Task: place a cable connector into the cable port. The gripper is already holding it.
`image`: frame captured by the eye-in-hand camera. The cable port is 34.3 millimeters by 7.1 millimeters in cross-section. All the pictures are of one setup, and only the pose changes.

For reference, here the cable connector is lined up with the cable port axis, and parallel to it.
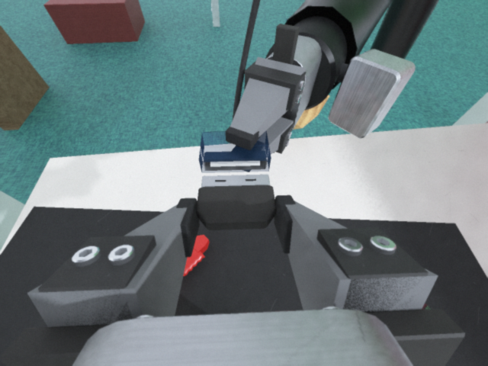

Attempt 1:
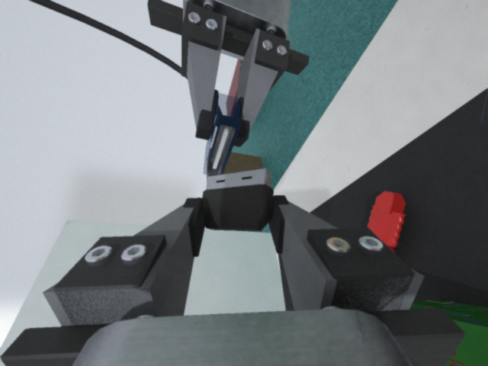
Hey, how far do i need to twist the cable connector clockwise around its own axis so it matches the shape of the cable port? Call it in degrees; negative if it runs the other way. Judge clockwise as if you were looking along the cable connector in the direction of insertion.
-41
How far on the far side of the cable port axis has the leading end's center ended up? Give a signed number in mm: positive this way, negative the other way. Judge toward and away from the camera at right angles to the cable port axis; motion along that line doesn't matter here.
2.9
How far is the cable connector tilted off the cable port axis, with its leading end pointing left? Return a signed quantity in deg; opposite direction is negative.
-6
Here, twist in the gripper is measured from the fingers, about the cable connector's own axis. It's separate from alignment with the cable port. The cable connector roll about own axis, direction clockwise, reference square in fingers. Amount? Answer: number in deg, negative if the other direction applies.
-32
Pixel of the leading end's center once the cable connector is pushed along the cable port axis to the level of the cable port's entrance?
(237, 157)
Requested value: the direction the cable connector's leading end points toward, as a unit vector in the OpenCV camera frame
[0.09, -0.95, 0.31]

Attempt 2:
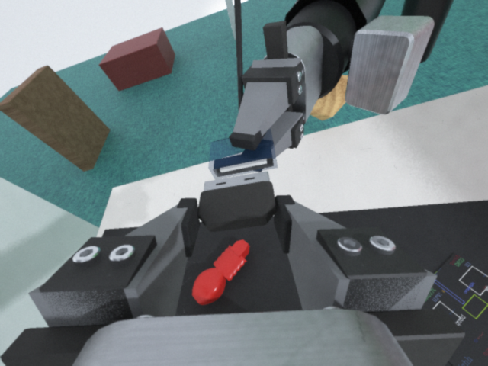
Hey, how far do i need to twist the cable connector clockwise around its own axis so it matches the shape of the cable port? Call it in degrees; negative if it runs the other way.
-1
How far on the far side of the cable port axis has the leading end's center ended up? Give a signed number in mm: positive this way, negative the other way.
-2.3
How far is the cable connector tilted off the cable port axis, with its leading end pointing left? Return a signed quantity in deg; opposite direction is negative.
-1
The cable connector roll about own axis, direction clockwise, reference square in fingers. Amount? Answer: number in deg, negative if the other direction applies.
-14
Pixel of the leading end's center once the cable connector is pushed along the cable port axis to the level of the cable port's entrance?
(236, 165)
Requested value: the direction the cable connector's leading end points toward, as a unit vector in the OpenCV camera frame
[0.00, -0.75, 0.66]

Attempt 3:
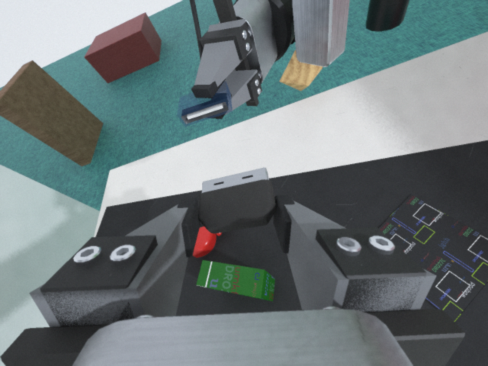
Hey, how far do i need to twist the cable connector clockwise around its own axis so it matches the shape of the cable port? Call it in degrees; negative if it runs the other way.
0
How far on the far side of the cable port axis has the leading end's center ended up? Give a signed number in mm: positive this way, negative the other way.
-7.5
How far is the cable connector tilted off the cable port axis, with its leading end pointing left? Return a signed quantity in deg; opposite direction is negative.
-1
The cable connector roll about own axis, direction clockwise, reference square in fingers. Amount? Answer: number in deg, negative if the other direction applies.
-17
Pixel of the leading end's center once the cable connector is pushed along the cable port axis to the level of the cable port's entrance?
(229, 104)
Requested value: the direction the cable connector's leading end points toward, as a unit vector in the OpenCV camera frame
[-0.06, -0.84, 0.54]

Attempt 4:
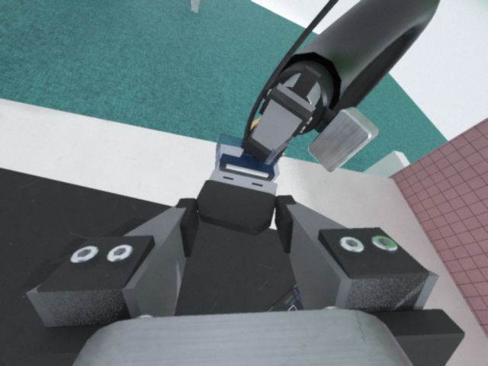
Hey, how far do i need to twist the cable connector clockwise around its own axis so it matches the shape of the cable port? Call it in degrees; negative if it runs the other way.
23
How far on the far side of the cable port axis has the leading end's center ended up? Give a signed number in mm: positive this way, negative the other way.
-11.5
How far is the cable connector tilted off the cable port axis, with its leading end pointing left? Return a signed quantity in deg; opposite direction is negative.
-19
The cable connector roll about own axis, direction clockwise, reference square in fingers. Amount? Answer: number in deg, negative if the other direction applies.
-2
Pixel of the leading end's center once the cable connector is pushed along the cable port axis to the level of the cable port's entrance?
(243, 160)
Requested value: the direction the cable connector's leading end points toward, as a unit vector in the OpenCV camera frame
[0.29, -0.77, 0.57]

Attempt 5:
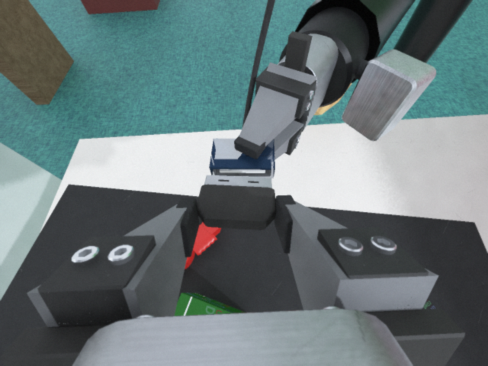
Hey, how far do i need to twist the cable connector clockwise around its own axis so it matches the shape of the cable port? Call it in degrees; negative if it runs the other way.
-3
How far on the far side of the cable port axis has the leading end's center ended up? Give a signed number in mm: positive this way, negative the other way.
-9.8
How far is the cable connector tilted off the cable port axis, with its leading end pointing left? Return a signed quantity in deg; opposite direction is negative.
-1
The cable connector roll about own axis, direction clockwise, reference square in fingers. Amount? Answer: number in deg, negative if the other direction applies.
1
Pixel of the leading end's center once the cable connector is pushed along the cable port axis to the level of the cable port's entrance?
(239, 163)
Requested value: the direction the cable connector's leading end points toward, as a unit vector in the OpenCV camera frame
[0.05, -0.74, 0.67]

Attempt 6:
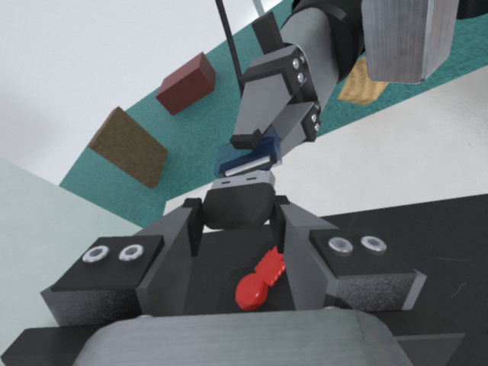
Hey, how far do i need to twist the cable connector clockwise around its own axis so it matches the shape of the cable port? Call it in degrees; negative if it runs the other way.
-1
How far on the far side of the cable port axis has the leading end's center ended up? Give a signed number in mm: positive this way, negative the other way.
-2.5
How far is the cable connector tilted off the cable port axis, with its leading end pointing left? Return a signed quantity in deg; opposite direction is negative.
-10
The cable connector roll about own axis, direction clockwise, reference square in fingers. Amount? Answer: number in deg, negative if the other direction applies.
-29
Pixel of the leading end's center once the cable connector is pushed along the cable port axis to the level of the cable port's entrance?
(243, 165)
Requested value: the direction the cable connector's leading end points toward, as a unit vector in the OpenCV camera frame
[0.22, -0.80, 0.56]

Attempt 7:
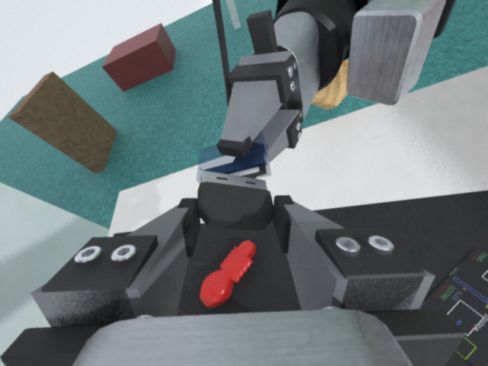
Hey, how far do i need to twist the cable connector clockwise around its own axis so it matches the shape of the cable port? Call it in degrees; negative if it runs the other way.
-38
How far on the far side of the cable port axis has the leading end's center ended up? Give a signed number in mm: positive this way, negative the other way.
0.0
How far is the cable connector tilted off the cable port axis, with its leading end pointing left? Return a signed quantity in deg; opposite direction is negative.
4
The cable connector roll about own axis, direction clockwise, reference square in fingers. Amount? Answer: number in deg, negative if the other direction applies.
19
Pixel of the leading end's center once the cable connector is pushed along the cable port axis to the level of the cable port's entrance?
(233, 177)
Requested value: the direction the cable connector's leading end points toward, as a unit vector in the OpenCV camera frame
[-0.10, -0.78, 0.61]
